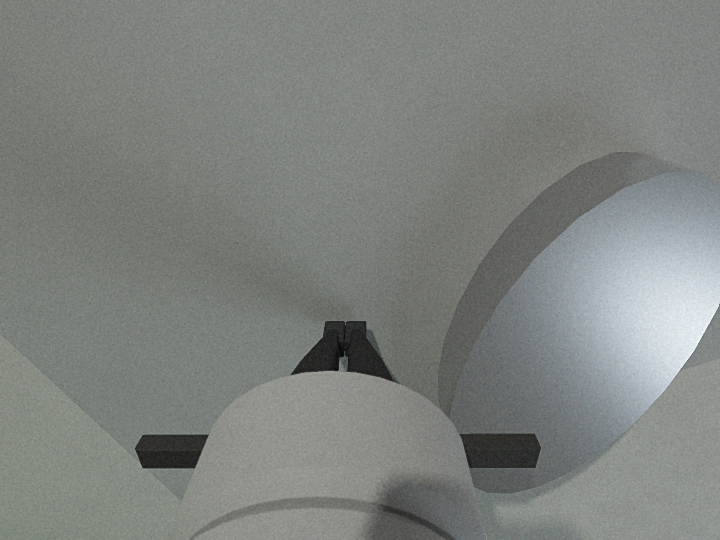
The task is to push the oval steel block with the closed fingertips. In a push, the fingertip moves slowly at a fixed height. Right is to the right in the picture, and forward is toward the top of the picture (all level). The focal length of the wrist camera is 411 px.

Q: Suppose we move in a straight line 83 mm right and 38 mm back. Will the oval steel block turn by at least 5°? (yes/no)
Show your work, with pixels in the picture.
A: The push goes from (345, 328) to (516, 392).
In the picture, it goes mostly right.
The center of mass is at (556, 344). Projected to the push's height, it's at (547, 331).
The push's line passes below the center of mass.
Pushing right, below the center of mass, turns it counterclockwise.
Answer: yes
